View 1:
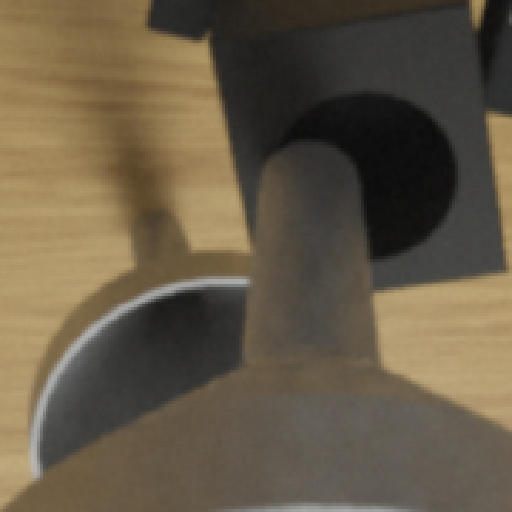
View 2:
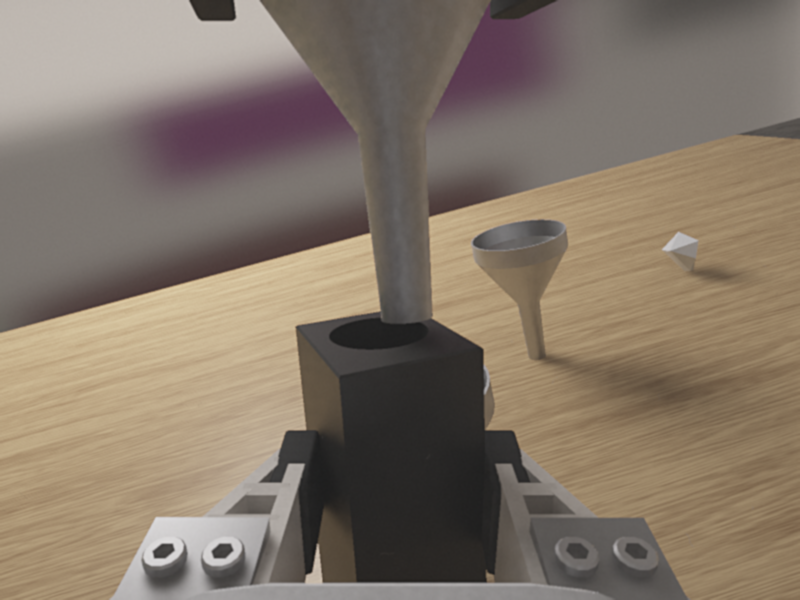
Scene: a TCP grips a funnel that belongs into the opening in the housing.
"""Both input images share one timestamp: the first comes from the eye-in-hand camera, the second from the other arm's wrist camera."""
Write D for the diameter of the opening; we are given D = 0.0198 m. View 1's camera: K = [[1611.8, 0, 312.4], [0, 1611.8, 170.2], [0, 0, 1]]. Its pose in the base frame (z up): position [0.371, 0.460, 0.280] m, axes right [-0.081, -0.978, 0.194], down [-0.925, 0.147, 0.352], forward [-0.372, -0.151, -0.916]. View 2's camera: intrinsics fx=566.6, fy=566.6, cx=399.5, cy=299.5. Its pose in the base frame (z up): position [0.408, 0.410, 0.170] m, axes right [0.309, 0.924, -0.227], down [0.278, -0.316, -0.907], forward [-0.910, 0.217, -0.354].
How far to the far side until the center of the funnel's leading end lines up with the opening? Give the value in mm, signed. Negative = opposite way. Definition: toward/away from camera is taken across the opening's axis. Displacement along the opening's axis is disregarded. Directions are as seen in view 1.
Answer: +1

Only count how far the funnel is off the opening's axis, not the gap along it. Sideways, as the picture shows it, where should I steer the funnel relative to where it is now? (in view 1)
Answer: Further right

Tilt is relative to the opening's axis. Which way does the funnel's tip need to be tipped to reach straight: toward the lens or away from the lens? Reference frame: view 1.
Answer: Away from the lens, by 7°.

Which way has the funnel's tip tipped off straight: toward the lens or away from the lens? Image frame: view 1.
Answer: Toward the lens, by 7°.
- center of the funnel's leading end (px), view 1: (309, 184)
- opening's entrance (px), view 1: (364, 178)
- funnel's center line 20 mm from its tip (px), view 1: (310, 294)
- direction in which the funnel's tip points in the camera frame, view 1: [-0.01, -0.51, 0.86]
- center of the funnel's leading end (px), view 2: (407, 317)
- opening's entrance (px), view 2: (378, 332)
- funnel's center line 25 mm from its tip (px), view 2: (396, 190)
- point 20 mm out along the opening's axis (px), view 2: (372, 232)
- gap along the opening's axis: 2 mm
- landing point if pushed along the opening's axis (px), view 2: (407, 329)
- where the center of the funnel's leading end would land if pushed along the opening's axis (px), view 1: (309, 174)

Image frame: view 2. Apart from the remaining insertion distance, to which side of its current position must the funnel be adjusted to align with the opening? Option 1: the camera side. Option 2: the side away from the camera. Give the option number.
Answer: 1

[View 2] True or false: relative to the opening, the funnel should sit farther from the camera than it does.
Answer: False
